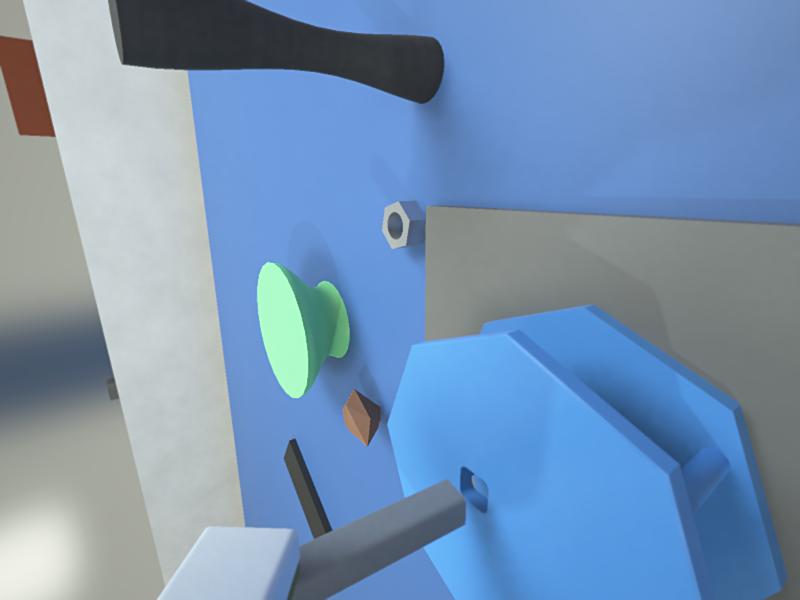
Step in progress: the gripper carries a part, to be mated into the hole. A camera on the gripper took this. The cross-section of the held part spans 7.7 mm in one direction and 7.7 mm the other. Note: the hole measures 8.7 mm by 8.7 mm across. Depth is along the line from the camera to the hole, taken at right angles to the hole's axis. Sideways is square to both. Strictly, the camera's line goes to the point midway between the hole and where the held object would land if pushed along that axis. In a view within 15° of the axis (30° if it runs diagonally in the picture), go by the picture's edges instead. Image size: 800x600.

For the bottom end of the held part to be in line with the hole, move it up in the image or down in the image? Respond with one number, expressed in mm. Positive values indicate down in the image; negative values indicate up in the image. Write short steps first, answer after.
Tip at [454, 501], hole at [473, 489]
Gap along the axis ≈ 5.9 mm
Pushed straight in, it lands at [473, 489]
Its miss has a component of 0.4 px down in the image
Scale that way ≈ 4.92 px/mm
Offset = 0.4 / 4.92 = 0.1 mm
=> -0.1
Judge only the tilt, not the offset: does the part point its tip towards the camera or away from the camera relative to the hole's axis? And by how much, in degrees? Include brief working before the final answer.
Tip at [454, 501]
30 mm back along its center line: [323, 566]
If it were straight, that would be at [330, 579]
The difference has a component of 4.2 px away from the camera
At about 1.47 px/mm, that's 4.2 / 1.47 = 2.9 mm
Its rear end leans asin(2.9 / 30) = 6° that way, so its tip points towards the camera
=> towards, 6 degrees
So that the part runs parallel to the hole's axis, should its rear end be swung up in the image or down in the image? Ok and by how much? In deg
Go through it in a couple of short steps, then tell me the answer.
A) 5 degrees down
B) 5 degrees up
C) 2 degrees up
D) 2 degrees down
Tip at [454, 501]
30 mm back along its center line: [323, 566]
If it were straight, that would be at [330, 579]
The difference has a component of 15.4 px up in the image
At about 6.29 px/mm, that's 15.4 / 6.29 = 2.4 mm
Its rear end leans asin(2.4 / 30) = 5° that way, so its tip points down in the image
=> A
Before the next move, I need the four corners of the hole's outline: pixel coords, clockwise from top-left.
[460, 463], [489, 484], [487, 517], [459, 493]
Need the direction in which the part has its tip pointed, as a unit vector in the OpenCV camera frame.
[0.87, -0.17, 0.45]
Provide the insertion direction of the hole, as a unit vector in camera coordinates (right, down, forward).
[0.81, -0.17, 0.56]
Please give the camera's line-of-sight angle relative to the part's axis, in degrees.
64 degrees
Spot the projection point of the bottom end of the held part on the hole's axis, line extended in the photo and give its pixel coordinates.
[454, 501]
